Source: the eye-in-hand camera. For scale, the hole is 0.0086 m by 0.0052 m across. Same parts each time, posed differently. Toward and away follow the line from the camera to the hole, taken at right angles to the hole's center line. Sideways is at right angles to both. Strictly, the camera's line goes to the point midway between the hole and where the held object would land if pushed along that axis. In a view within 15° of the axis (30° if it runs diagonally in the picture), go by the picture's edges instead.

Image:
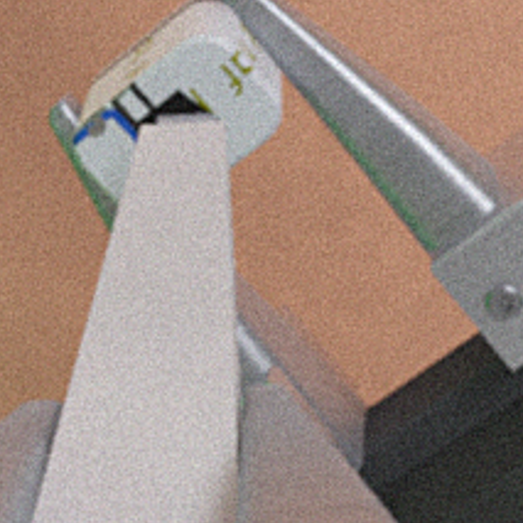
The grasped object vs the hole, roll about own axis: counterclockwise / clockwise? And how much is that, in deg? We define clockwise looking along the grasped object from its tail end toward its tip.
clockwise, 36°
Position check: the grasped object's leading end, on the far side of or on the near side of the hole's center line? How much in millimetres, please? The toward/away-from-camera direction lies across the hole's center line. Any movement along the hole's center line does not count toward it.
near side, 2.0 mm
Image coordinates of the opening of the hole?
[172, 126]
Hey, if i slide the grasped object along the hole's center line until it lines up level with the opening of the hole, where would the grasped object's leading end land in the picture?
[191, 112]

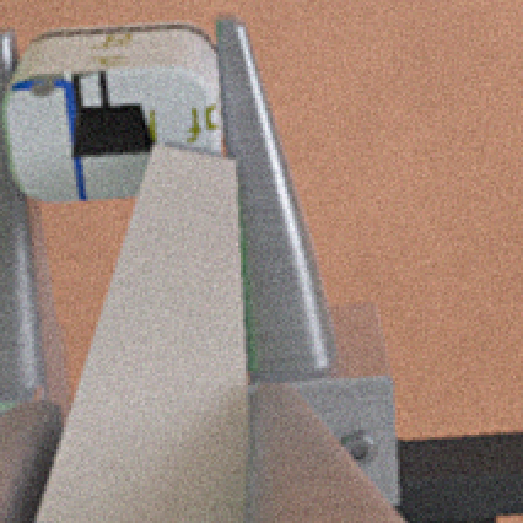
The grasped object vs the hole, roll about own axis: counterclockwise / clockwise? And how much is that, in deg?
clockwise, 16°
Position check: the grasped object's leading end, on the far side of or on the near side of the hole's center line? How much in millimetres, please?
far side, 2.5 mm
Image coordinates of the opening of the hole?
[111, 130]
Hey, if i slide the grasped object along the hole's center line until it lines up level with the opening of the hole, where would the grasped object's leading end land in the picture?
[191, 164]

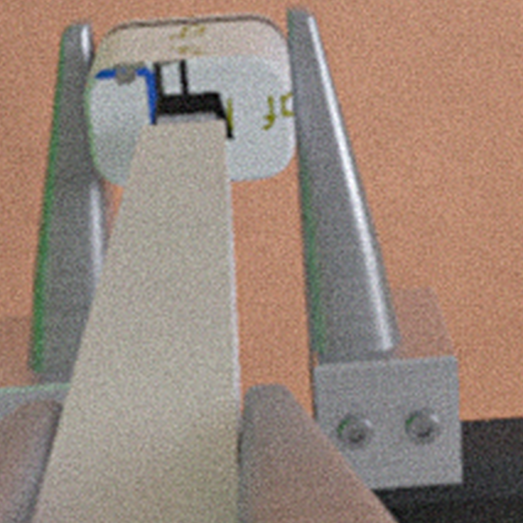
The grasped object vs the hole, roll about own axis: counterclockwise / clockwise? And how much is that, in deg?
0°
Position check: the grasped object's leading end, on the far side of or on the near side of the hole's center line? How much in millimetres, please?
0.0 mm
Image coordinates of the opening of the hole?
[190, 117]
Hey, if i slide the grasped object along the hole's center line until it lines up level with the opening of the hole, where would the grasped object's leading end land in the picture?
[190, 117]

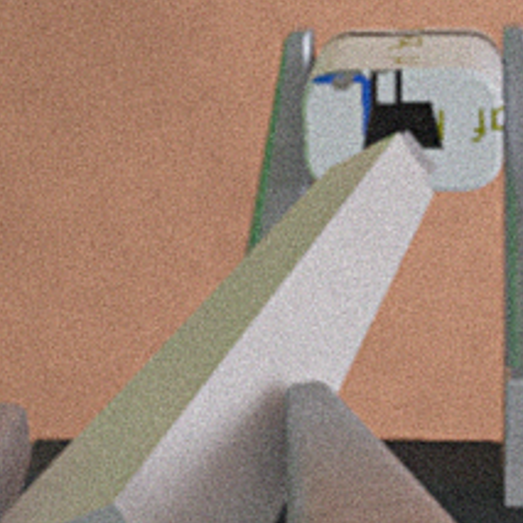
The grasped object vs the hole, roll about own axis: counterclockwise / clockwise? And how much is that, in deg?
counterclockwise, 29°
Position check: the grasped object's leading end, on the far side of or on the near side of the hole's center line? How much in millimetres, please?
far side, 0.1 mm
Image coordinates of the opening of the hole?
[401, 125]
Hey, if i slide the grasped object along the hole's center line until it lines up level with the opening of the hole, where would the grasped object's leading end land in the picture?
[400, 126]

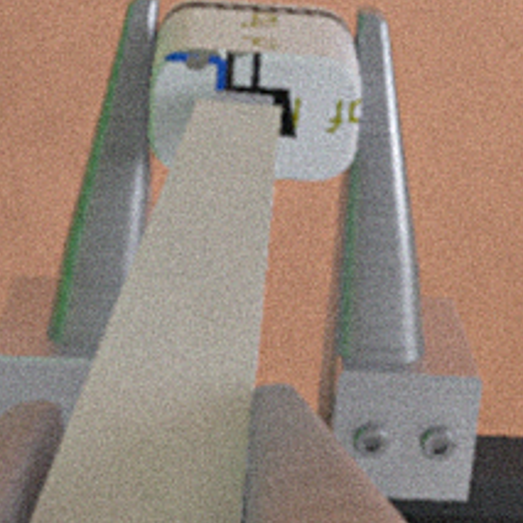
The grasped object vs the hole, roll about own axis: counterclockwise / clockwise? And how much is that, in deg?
0°
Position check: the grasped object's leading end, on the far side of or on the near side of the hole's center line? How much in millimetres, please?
near side, 0.7 mm
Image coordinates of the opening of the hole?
[255, 111]
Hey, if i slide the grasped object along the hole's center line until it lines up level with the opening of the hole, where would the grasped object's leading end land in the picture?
[242, 104]

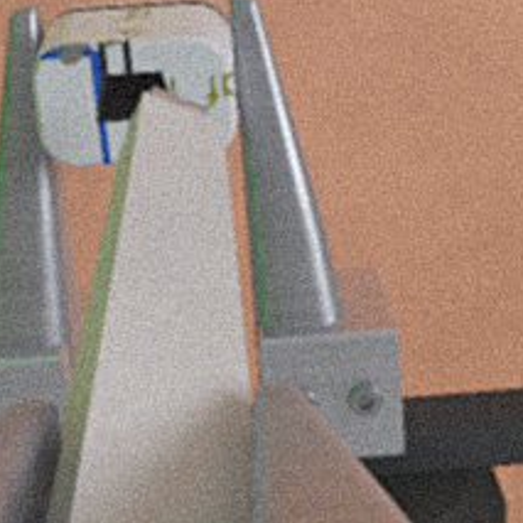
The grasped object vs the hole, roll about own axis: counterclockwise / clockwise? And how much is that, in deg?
clockwise, 26°
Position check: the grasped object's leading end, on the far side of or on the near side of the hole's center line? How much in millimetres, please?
near side, 2.6 mm
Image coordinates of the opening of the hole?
[134, 96]
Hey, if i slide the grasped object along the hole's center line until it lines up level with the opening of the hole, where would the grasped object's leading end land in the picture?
[175, 80]

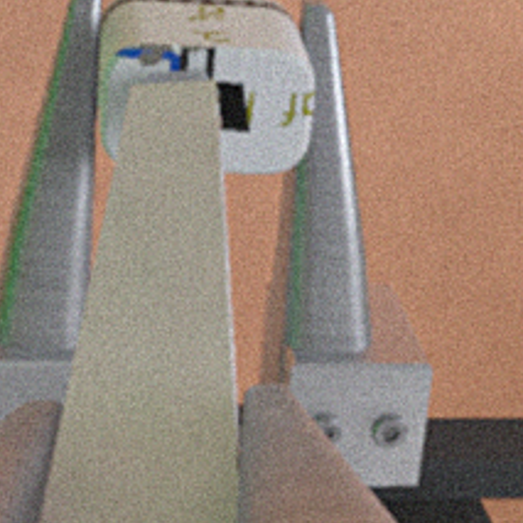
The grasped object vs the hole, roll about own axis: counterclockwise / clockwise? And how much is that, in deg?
counterclockwise, 9°
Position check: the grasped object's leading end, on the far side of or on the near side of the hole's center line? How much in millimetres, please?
near side, 2.6 mm
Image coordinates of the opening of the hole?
[209, 106]
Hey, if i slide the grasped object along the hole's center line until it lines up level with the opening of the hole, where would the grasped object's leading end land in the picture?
[178, 88]

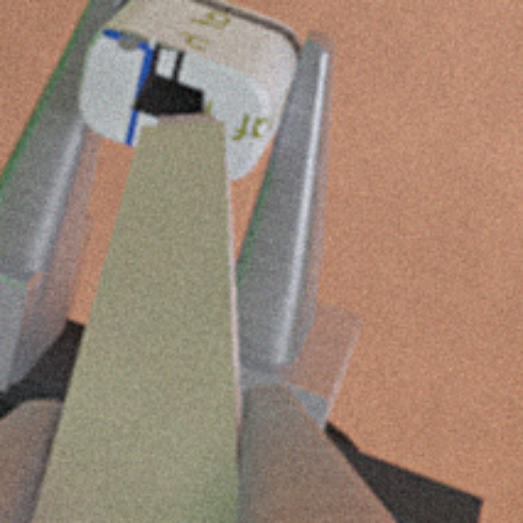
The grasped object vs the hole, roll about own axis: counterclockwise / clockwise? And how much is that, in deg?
counterclockwise, 19°
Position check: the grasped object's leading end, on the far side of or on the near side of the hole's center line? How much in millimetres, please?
near side, 6.0 mm
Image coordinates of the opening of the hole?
[171, 101]
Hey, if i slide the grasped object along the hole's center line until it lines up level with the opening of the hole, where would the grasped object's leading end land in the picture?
[224, 86]
